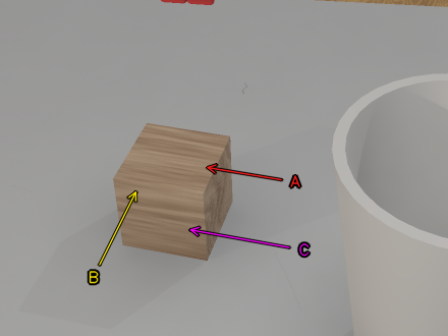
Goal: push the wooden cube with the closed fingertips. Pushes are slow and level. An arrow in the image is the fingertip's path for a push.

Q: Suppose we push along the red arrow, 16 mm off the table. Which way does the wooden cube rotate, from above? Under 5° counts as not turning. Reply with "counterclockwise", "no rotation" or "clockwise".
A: counterclockwise
